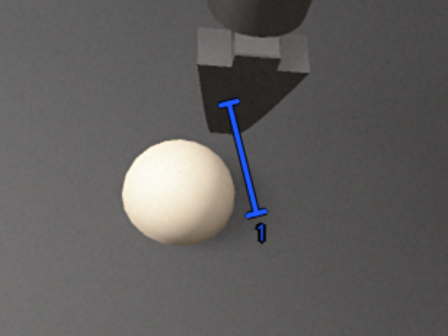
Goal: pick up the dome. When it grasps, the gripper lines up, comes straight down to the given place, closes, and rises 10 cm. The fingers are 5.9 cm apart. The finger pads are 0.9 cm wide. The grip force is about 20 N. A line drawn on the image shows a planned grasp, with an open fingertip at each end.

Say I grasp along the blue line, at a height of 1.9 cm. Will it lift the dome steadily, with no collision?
No.
